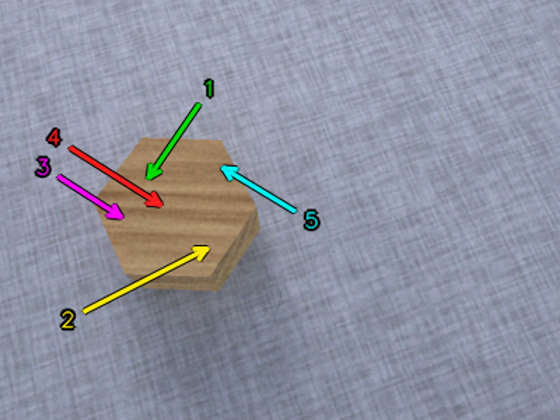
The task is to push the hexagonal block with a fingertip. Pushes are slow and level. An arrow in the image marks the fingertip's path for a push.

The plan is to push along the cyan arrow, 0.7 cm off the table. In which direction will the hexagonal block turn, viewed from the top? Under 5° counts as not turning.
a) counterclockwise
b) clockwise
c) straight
a
